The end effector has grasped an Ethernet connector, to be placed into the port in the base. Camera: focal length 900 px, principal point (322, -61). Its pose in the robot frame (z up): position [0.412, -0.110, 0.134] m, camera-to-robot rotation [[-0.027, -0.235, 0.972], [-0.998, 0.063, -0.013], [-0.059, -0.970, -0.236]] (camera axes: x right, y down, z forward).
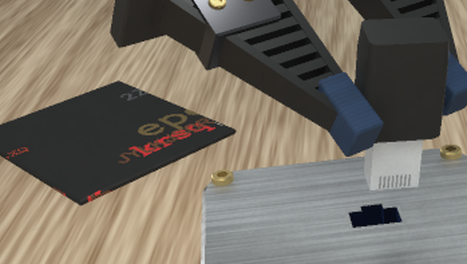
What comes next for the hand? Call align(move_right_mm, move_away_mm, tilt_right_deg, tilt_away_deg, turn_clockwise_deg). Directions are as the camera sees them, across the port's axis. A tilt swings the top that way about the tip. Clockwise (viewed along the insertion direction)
align(-4.1, 1.7, -6, 9, 3)
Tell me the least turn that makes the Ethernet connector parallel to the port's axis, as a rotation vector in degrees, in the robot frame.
[-6, 10, 0]
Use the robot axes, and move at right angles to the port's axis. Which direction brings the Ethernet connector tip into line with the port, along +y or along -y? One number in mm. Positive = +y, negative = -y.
4.0
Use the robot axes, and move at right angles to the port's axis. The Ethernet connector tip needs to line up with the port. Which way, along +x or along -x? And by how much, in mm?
1.9 mm +x
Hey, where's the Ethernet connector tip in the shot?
(390, 180)
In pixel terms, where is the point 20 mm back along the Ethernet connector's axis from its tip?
(397, 108)
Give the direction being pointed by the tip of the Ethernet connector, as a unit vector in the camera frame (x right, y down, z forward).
[-0.05, 0.92, 0.39]
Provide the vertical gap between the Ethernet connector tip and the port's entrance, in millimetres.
10.6
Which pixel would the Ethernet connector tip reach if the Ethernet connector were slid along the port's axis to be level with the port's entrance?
(392, 220)
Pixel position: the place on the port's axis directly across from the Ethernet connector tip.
(373, 177)
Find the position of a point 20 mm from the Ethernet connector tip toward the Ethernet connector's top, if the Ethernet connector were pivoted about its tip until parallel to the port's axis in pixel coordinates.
(387, 101)
